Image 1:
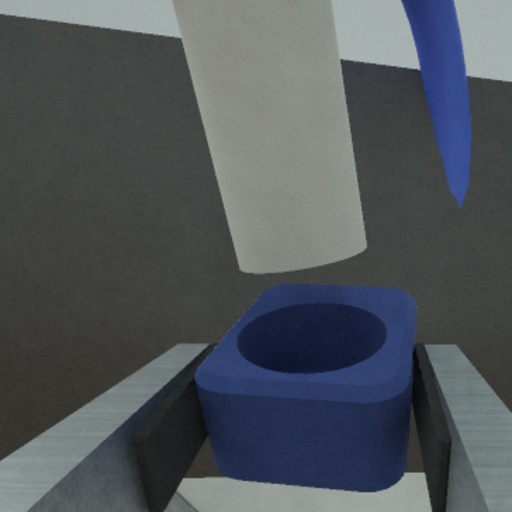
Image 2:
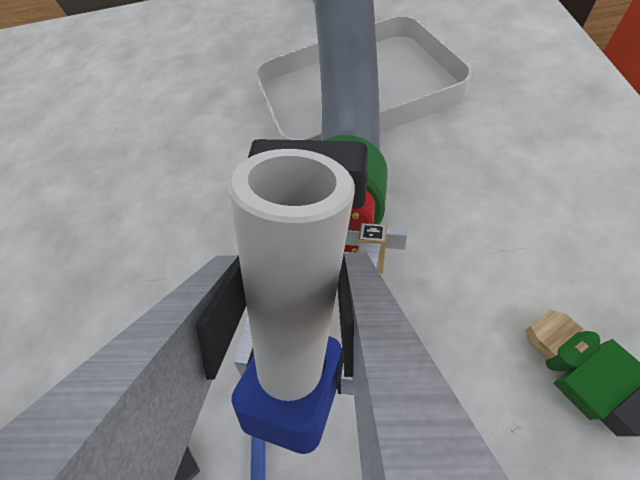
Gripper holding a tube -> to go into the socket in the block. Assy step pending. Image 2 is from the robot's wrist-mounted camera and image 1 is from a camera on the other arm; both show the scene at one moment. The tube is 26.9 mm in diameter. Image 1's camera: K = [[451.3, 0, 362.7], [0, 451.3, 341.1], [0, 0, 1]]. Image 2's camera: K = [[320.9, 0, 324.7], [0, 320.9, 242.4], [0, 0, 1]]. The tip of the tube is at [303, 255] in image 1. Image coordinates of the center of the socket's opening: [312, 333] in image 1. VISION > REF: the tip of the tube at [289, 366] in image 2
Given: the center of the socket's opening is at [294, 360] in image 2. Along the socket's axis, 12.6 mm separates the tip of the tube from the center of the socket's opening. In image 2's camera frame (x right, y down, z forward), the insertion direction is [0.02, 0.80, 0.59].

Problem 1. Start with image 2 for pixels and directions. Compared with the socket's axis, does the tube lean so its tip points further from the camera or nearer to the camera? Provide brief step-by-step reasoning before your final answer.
If it were straight, the tube would be seen about 33° from end-on
It's seen about 24° from end-on
Its rear end leans 33 - 24 = 9° nearer to the camera, so its tip points further from the camera
So: further
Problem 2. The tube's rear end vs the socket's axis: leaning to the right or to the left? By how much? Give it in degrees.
right, 4°
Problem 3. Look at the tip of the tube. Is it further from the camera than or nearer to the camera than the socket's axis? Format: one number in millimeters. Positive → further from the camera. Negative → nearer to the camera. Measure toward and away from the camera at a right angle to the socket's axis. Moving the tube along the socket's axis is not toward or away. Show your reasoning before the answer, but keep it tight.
Image 2: tip at [289, 366], socket at [294, 360]
Image 1: tip at [303, 255], socket at [312, 333]
Let g be the gap along the axis, d the offset away from image 2's camera, and s the offset to the right in image 2
s ≈ -2.2 mm
In image 2 it looks -2.1 mm out along the axis: 0.56 g + 0.83 d + 0.01 s = -2.1
In image 1 it looks 16.4 mm out along the axis: 0.89 g - 0.45 d - 0.11 s = 16.4
Solving: g = 12.6 mm, d = -11.0 mm
So: -11.0
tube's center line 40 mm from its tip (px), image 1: [260, 34]
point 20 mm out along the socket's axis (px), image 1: [304, 235]
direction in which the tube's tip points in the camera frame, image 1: [0.15, 0.92, 0.37]
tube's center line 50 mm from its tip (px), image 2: [291, 295]
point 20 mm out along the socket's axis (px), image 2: [290, 332]
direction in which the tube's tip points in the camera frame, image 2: [-0.08, 0.71, 0.70]
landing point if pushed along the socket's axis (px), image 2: [292, 383]
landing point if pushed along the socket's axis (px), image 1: [308, 310]
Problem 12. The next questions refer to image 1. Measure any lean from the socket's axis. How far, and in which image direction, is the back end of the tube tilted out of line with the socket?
6° to the left
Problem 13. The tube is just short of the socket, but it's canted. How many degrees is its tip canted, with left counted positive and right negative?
-6°
